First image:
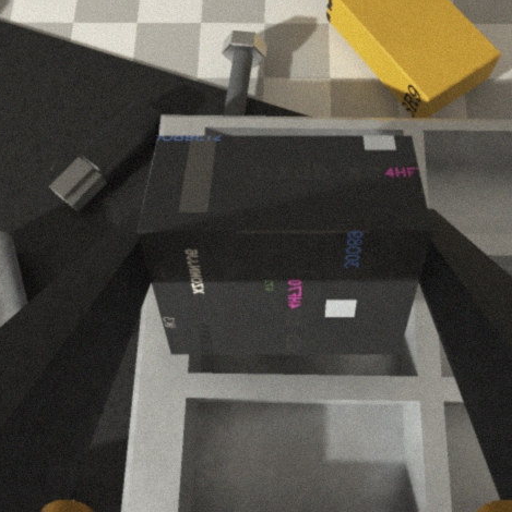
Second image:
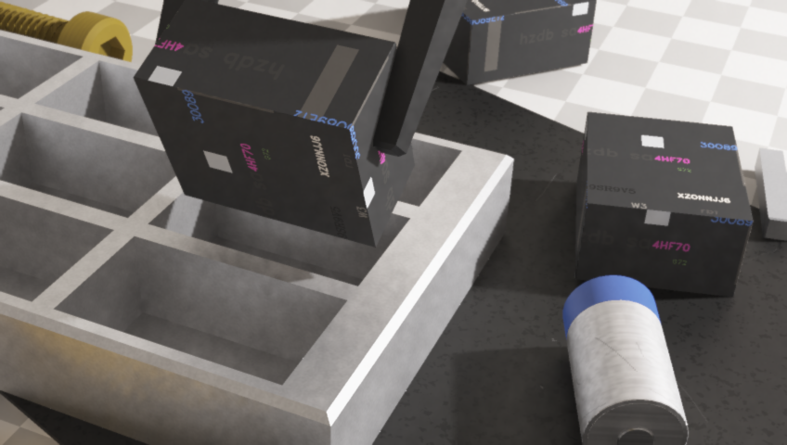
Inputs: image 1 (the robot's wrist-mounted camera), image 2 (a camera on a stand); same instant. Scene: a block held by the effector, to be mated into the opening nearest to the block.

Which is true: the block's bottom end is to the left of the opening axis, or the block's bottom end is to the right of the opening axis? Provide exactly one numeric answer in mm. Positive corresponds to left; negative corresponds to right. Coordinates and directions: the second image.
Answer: -5.3
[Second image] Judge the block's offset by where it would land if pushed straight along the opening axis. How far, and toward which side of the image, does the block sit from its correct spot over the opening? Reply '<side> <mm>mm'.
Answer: right 5.3mm
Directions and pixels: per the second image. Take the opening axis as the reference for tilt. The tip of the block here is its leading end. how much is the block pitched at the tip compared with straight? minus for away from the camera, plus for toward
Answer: -20°
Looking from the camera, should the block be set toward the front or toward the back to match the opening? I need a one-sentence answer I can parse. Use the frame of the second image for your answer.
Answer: It should be set toward the back.
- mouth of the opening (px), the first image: (303, 311)
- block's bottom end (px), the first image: (285, 307)
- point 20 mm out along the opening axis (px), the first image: (305, 297)
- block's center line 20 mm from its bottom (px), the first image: (285, 261)
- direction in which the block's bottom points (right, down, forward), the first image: [0.00, 0.69, 0.73]
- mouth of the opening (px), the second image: (280, 221)
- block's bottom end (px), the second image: (299, 180)
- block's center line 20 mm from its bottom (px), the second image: (285, 134)
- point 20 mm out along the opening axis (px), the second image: (279, 160)
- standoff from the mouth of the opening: 14.1 mm
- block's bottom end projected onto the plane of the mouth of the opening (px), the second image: (299, 222)
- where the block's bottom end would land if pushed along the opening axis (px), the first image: (285, 316)
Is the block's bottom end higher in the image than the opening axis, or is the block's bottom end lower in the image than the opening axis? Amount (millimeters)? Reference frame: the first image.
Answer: lower, 1.5 mm
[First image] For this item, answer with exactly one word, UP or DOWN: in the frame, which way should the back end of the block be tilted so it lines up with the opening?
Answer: DOWN
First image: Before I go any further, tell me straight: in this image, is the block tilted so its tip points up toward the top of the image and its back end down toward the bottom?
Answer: No
